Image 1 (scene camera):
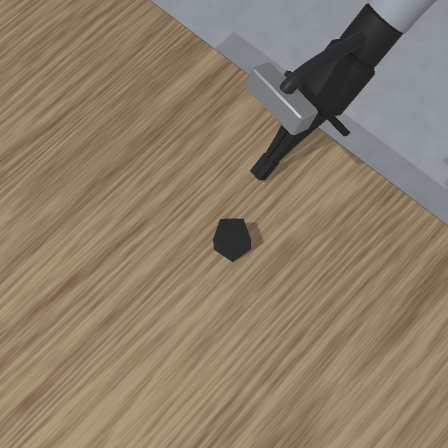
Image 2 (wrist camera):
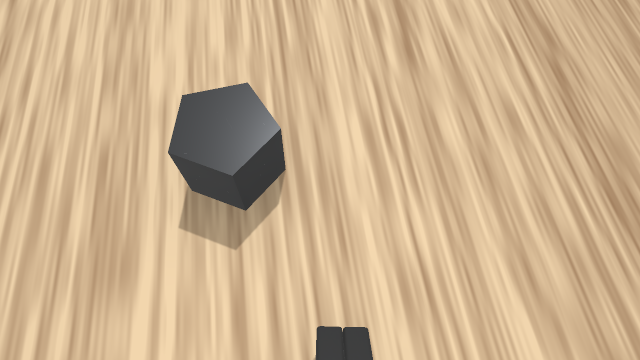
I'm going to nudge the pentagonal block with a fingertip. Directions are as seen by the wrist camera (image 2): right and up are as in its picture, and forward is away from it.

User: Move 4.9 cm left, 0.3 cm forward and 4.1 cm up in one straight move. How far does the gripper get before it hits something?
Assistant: All the way

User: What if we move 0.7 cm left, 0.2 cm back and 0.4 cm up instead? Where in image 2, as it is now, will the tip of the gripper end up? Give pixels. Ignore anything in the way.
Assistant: (320, 336)
